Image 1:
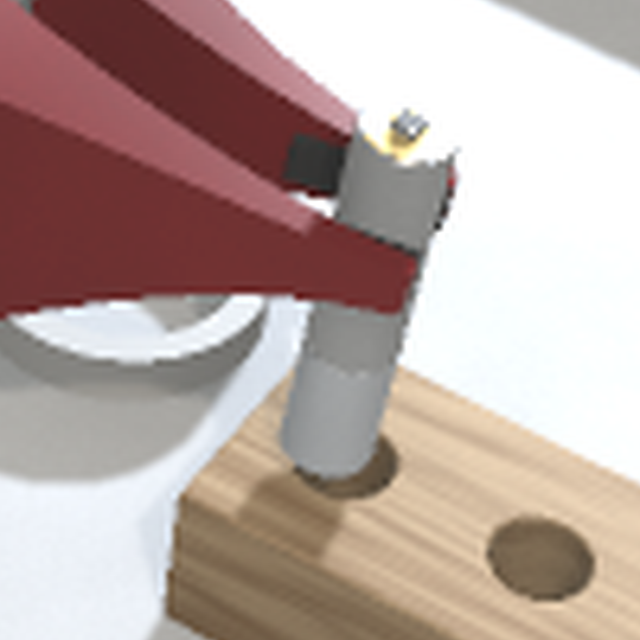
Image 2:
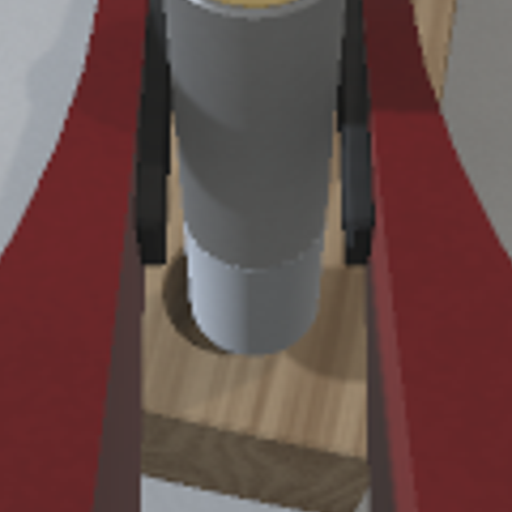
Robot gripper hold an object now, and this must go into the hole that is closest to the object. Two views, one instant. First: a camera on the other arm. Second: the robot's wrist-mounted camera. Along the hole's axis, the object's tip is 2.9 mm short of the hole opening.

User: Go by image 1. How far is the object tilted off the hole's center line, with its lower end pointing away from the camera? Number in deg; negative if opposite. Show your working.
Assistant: If it were straight, the object would be seen about 44° from end-on
It's seen about 47° from end-on
Its upper end leans 47 - 44 = 3° farther from the camera, so its lower end points closer to the camera
Final answer: -3
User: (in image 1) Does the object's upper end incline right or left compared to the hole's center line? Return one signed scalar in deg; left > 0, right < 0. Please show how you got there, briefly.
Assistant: Lower end at [325, 444]
30 mm back along its center line: [380, 236]
If it were straight, that would be at [362, 242]
The difference has a component of 16.2 px right
At about 9.76 px/mm, that's 16.2 / 9.76 = 1.7 mm
Its upper end leans asin(1.7 / 30) = 3° that way, so its lower end points left
Final answer: -3
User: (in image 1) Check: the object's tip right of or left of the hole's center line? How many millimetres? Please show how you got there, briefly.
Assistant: Lower end at [325, 444], hole at [345, 459]
Gap along the axis ≈ 2.9 mm
Pushed straight in, it lands at [322, 463]
Its miss has a component of 21.6 px left
Scale that way ≈ 9.08 px/mm
Offset = 21.6 / 9.08 = 2.4 mm
Final answer: Left, 2.4 mm
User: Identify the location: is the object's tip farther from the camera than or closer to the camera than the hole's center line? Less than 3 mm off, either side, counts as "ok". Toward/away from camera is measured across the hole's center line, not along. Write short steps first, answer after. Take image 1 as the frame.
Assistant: Image 1: lower end at [325, 444], hole at [345, 459]
Image 2: lower end at [254, 300], hole at [233, 290]
Let g be the gap along the axis, d the offset away from image 1's camera, and s the offset to the right in image 1
s ≈ -2.4 mm
In image 1 it looks 1.1 mm out along the axis: 0.69 g + 0.72 d = 1.1
In image 2 it looks 1.8 mm across the axis (right is positive): -0.96 d - 0.27 s = 1.8
Solving: g = 2.8 mm, d = -1.2 mm
Final answer: ok
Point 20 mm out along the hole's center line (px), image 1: [369, 329]
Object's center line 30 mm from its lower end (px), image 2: [254, 88]
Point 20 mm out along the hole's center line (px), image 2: [246, 176]
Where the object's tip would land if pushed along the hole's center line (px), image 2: [252, 314]
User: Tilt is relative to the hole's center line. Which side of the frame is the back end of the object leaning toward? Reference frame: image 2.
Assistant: Left
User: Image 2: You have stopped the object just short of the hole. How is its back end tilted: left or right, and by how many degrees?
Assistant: Left, 4°
